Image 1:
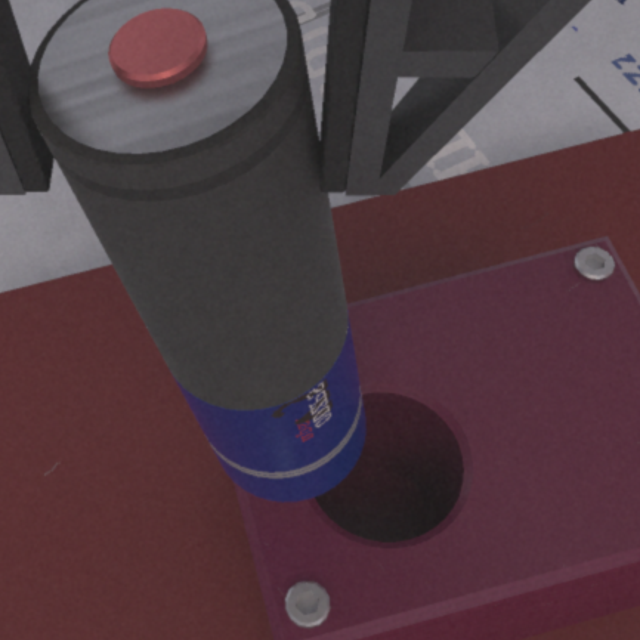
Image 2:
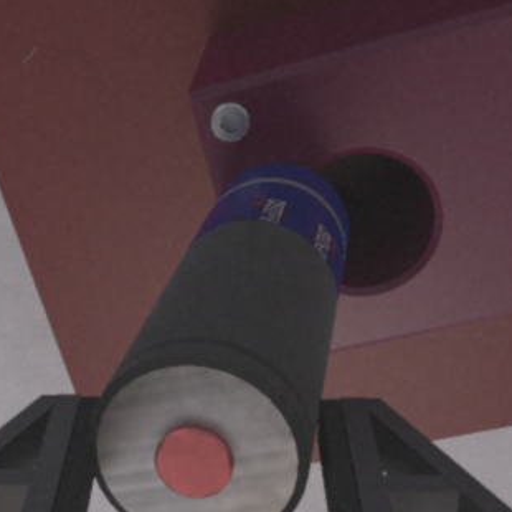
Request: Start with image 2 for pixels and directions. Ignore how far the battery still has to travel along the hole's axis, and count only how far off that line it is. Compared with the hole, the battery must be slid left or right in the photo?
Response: Right
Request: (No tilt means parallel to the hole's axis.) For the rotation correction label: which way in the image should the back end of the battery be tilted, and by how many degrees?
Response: Right, 6°
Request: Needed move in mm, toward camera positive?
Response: -3.5 mm
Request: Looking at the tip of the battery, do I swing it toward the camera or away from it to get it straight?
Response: Toward
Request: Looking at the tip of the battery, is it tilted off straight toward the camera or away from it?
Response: Away
